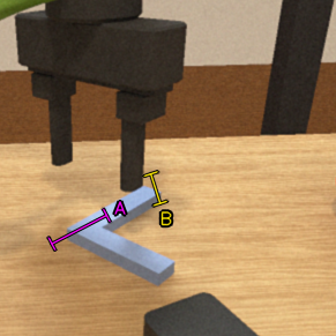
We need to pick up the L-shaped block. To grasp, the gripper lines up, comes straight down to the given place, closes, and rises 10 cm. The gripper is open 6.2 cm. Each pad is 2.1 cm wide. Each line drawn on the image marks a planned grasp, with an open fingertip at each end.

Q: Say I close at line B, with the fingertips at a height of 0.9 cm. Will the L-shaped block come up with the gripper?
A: No
